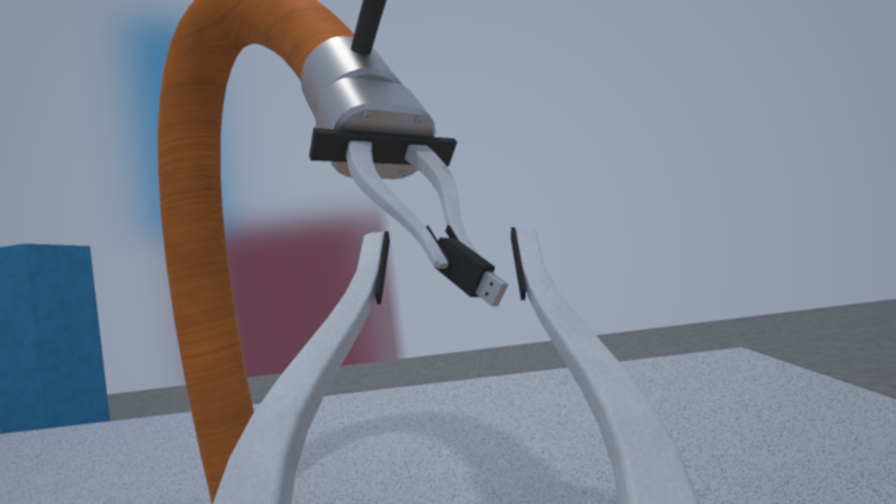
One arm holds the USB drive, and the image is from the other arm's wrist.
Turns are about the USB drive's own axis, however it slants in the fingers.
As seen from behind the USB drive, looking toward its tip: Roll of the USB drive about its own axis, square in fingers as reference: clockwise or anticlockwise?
anticlockwise
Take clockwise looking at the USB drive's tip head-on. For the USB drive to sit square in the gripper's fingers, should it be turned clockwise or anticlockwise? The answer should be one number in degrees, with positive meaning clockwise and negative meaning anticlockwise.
-14.1
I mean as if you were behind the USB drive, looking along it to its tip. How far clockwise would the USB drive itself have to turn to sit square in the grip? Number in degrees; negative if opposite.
14.1
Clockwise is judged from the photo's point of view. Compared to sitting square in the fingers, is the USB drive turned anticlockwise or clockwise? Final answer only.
clockwise
